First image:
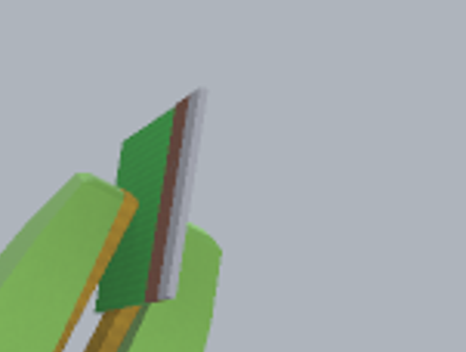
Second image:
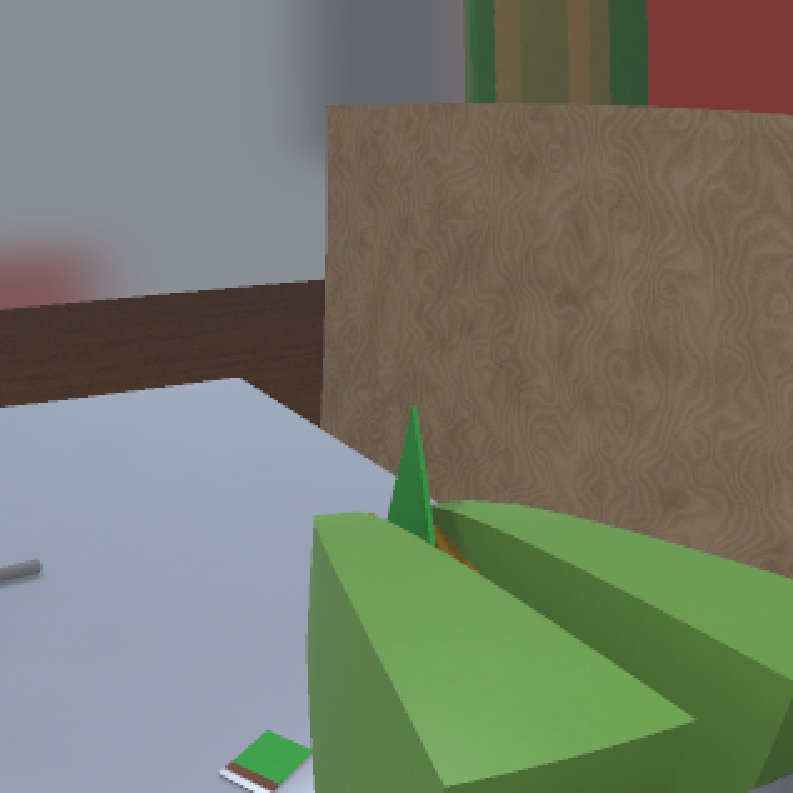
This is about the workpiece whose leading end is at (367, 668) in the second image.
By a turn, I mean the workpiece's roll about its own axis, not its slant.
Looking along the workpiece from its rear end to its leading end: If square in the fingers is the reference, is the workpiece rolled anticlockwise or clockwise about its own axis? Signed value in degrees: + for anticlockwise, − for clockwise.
-15
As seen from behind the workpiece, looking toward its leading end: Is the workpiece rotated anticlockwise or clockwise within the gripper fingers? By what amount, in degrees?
Clockwise, 15 degrees
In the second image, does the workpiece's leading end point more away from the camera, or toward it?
Away
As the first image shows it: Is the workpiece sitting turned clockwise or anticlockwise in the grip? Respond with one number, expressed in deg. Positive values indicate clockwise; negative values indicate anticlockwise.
-15
